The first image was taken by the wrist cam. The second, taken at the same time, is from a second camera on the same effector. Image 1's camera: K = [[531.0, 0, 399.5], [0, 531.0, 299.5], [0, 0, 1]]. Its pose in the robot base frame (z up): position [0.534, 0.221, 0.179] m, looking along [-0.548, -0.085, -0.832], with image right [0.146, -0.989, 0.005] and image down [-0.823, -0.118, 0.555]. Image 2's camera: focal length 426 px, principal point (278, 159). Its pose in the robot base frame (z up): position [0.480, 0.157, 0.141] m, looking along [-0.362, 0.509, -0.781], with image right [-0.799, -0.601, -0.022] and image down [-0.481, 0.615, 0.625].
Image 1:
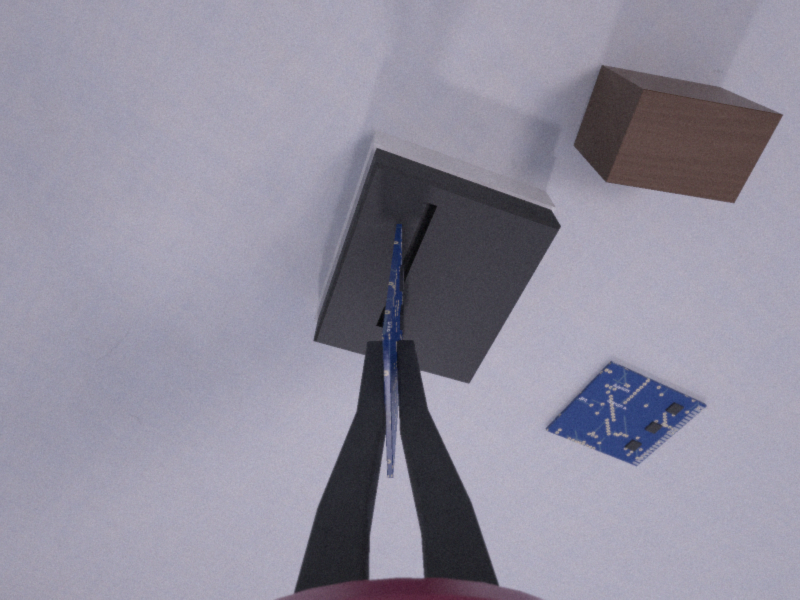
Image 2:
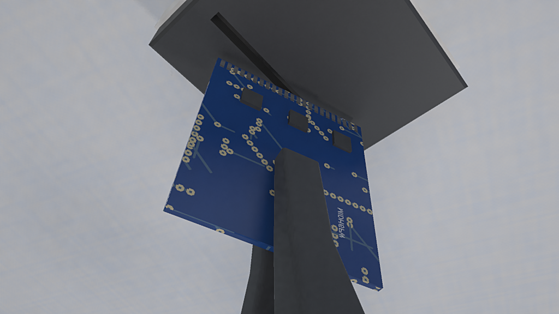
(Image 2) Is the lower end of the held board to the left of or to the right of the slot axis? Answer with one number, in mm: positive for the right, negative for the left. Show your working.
Leading end at (291, 95), slot at (275, 78)
Gap along the axis ≈ 2.4 mm
Pushed straight in, it lands at (291, 91)
Its miss has a component of 16.3 px to the right
Scale that way ≈ 3.38 px/mm
Offset = 16.3 / 3.38 = 4.8 mm
=> 4.8
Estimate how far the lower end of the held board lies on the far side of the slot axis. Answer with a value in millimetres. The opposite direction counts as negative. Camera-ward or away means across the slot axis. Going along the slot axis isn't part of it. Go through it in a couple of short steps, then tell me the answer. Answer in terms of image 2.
Image 2: leading end at (291, 95), slot at (275, 78)
Image 1: leading end at (399, 290), slot at (404, 270)
Let g be the gap along the axis, d the offset away from image 2's camera, and s the offset to the right in image 2
s ≈ 4.8 mm
In image 2 it looks 4.6 mm out along the axis: 0.47 g + 0.88 d - 0.04 s = 4.6
In image 1 it looks -1.6 mm across the axis (right is positive): -0.9 d + 0.44 s = -1.6
Solving: g = 2.5 mm, d = 4.1 mm
=> 4.1
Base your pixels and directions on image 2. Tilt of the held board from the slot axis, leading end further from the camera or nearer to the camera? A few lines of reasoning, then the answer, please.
Leading end at (291, 95)
20 mm back along its center line: (288, 137)
If it were straight, that would be at (291, 135)
The difference has a component of 2.6 px further from the camera
At about 3.15 px/mm, that's 2.6 / 3.15 = 0.8 mm
Its tail end leans asin(0.8 / 20) = 2° that way, so its leading end points nearer to the camera
=> nearer
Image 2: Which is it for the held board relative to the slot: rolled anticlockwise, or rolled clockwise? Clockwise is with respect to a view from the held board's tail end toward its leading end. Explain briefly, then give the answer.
Across its leading end, its midline runs from (218, 59) to (357, 128)
Matched to the slot, that would run from (235, 38) to (339, 144)
So it's rolled about 21° anticlockwise
=> anticlockwise
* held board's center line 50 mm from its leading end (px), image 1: (390, 394)
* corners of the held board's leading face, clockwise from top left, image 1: (396, 225), (401, 225), (402, 346), (398, 346)
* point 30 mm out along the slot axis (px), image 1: (405, 324)
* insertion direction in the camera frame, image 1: [-0.01, -0.56, 0.83]
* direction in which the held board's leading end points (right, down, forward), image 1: [0.05, -0.54, 0.84]
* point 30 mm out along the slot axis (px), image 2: (272, 138)
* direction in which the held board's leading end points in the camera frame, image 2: [0.06, -0.66, 0.75]
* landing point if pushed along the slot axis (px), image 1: (399, 286)
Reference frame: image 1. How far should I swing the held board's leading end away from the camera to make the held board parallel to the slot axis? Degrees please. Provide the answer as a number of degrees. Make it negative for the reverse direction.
-1
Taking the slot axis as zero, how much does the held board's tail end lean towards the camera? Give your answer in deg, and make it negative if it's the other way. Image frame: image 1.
1
